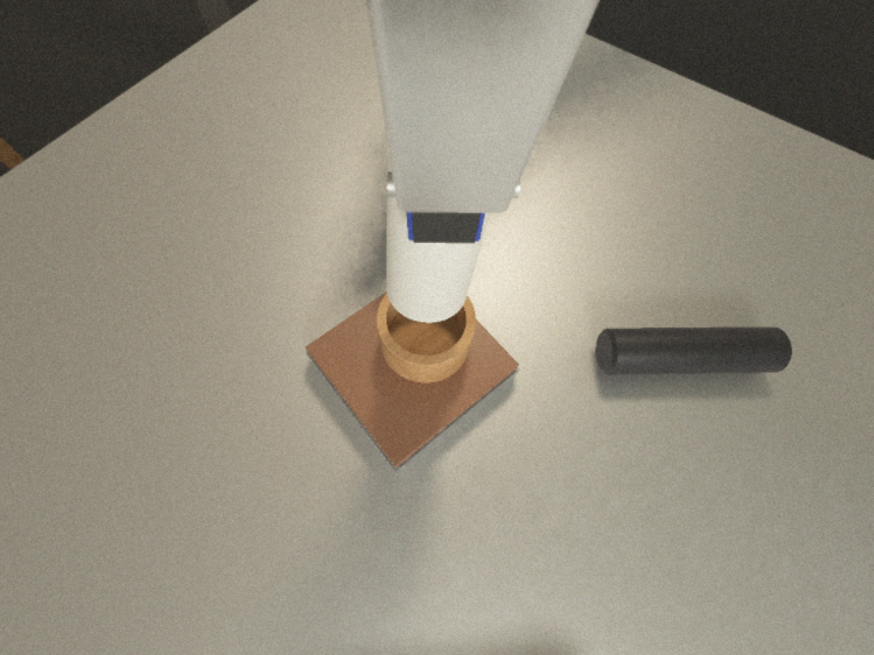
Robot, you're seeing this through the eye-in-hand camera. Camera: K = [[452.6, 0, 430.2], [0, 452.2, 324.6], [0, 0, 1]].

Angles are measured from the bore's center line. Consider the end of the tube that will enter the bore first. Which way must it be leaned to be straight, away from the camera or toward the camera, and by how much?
Away from the camera, 5°
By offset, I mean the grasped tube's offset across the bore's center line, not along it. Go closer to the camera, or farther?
Closer.
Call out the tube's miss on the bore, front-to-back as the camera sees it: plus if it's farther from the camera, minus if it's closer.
+1 mm
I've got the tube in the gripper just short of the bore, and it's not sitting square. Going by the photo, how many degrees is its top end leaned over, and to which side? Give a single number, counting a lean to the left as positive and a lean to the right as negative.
-3°
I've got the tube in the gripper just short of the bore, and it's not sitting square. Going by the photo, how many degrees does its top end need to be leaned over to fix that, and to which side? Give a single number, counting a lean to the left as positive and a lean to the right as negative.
3°
